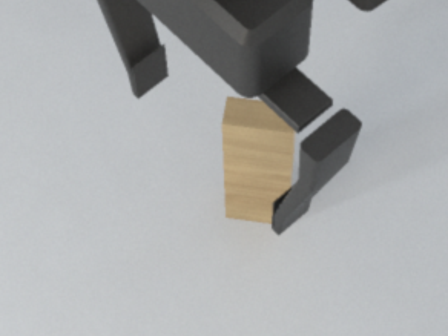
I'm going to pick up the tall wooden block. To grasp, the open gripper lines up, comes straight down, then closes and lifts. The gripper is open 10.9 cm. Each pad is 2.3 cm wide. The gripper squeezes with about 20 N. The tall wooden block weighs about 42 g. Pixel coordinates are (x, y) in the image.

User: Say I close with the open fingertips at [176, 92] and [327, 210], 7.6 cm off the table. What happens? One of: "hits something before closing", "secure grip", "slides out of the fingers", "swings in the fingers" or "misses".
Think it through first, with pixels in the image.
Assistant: Way in: clear.
The fingers overlap it by 3.6 cm from their tips.
Width at the pads: 4.0 cm
Once gripped, the pads press on it head-on.
Weight: about 42 g
Center of mass: [258, 165], 0.4 cm horizontally from the middle of where it's gripped
The pads can hold that.
Answer: secure grip
